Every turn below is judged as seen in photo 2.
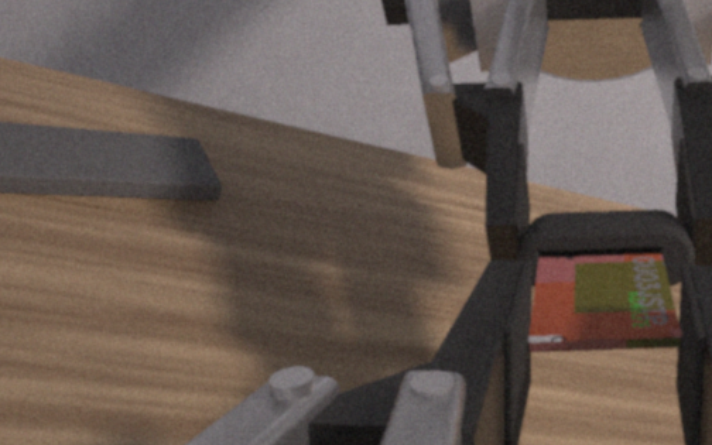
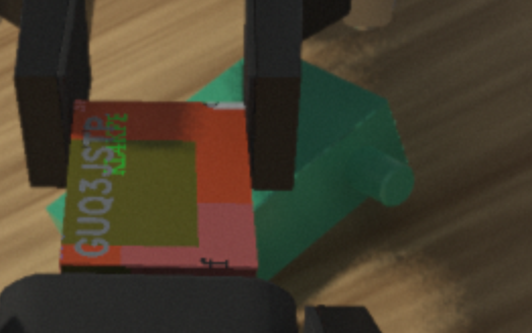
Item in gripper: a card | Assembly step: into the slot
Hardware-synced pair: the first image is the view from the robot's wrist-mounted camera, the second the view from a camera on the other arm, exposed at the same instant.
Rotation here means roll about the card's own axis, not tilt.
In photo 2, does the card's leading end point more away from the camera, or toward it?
toward

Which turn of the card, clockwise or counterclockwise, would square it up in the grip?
counterclockwise

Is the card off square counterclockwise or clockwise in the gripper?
clockwise
